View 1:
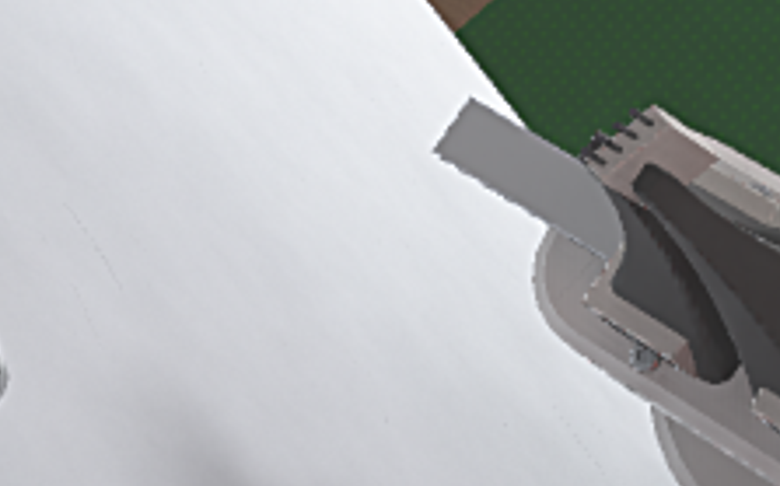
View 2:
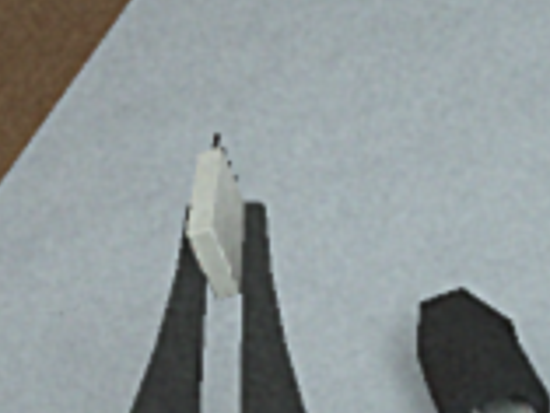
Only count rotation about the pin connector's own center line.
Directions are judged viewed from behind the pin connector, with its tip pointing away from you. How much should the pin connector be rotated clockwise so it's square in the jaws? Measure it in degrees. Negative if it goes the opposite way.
19
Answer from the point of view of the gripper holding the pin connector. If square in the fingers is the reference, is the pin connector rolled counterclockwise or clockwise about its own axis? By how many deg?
19° counterclockwise
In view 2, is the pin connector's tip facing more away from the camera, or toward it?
Away
